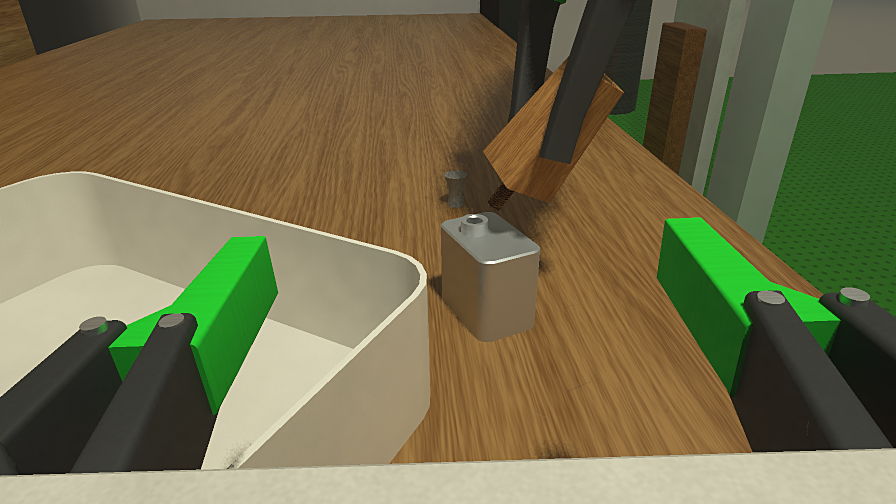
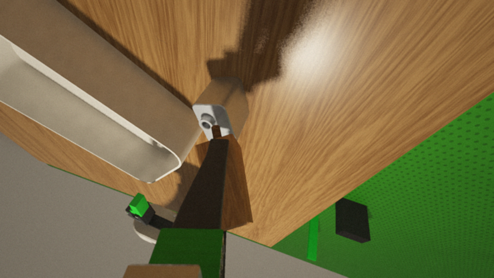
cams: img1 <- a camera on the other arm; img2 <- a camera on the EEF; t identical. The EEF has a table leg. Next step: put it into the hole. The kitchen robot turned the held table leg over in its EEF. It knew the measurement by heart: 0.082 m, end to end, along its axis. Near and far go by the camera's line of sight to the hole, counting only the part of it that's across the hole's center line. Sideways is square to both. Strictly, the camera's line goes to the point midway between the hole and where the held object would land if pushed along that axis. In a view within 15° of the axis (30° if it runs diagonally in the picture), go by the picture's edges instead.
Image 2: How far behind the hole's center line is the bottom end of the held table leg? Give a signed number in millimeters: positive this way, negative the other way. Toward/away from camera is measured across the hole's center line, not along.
-10.3
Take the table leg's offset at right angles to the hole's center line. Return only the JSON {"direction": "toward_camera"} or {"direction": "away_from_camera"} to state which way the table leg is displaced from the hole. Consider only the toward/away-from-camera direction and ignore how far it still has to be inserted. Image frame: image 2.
{"direction": "toward_camera"}
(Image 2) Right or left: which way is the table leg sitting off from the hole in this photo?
right
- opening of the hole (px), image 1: x=474, y=219
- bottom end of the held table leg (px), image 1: x=493, y=206
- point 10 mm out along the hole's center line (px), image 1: x=474, y=201
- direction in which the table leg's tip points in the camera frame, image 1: [-0.54, 0.69, 0.48]
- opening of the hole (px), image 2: x=205, y=125
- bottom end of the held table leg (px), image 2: x=215, y=127
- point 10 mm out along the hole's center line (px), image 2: x=201, y=133
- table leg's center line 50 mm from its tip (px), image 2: x=226, y=181
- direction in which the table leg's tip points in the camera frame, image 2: [-0.24, -0.86, 0.46]
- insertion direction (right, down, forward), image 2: [0.29, -0.72, 0.63]
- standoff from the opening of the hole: 3.9 mm
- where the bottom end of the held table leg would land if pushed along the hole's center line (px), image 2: x=217, y=124
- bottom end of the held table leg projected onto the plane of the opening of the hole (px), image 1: x=493, y=212
